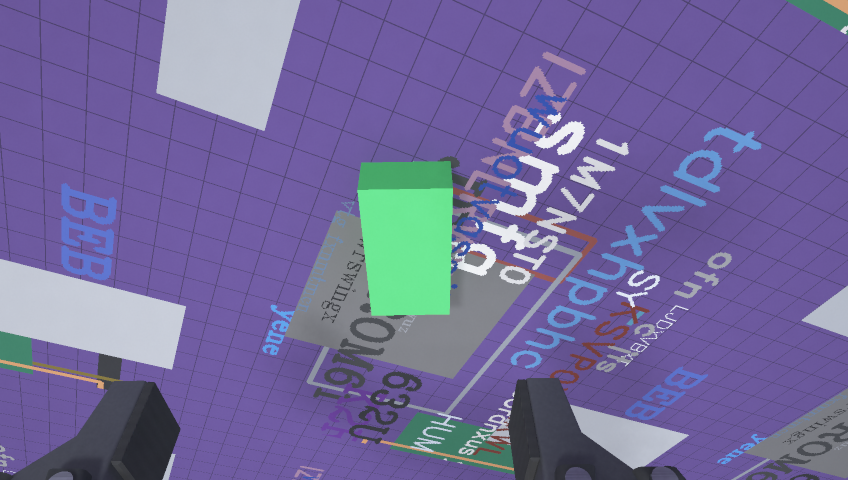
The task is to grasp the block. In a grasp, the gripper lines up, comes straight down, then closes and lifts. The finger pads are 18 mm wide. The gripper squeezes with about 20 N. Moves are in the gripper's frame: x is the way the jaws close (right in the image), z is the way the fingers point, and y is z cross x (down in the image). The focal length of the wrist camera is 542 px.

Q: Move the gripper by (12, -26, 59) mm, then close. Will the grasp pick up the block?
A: Yes

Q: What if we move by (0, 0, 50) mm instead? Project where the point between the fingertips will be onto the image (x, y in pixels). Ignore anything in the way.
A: (361, 251)

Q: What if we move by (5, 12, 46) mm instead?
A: (377, 290)

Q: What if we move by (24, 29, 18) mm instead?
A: (443, 404)

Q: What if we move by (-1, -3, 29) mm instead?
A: (348, 297)

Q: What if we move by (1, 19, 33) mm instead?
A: (364, 340)

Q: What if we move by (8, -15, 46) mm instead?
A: (383, 220)

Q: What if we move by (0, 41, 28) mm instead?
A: (363, 398)
